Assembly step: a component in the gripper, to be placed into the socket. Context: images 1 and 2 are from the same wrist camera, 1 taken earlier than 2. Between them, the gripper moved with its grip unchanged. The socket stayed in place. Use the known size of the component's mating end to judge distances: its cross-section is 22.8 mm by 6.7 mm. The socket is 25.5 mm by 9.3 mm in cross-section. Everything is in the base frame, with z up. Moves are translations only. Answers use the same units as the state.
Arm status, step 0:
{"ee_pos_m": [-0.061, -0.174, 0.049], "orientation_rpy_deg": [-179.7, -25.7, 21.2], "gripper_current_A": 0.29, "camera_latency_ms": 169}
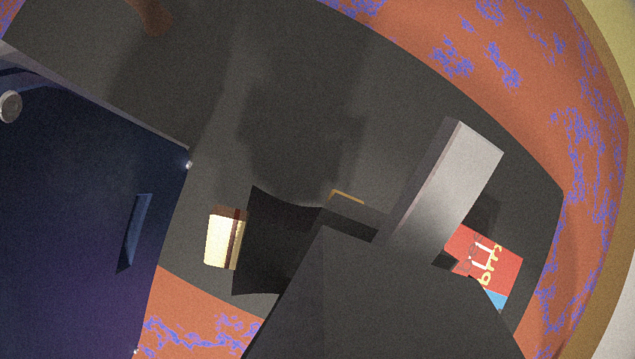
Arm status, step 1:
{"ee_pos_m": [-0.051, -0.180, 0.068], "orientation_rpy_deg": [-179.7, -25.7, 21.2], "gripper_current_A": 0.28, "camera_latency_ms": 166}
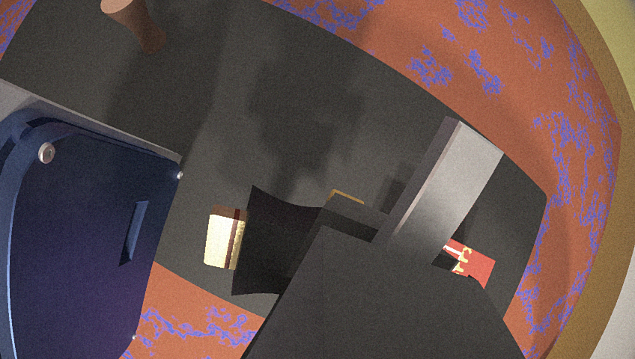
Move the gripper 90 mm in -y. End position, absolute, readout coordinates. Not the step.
[-0.051, -0.270, 0.068]
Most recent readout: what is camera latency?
166 ms
